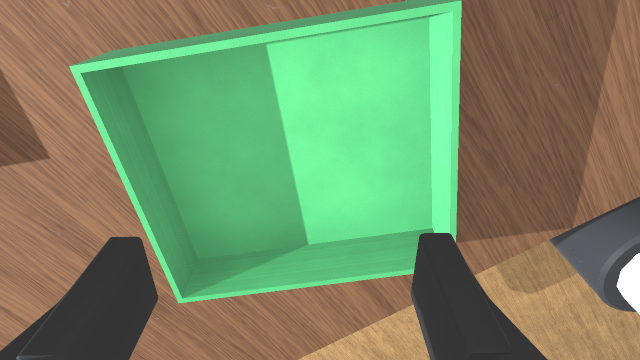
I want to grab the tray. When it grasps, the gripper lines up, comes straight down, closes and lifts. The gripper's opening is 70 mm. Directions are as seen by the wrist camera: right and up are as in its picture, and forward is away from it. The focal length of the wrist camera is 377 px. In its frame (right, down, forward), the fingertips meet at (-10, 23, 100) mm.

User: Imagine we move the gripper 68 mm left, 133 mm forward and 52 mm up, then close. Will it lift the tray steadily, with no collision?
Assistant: No
